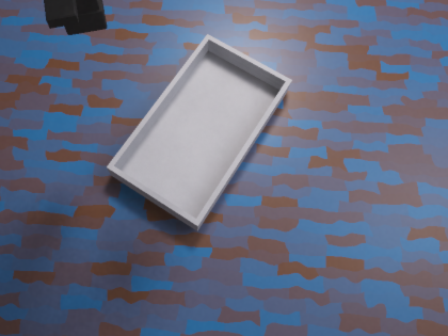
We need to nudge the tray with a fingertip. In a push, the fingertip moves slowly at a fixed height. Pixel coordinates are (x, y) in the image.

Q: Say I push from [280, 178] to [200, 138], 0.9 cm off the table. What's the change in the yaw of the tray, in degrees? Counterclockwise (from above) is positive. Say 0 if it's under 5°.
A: -17
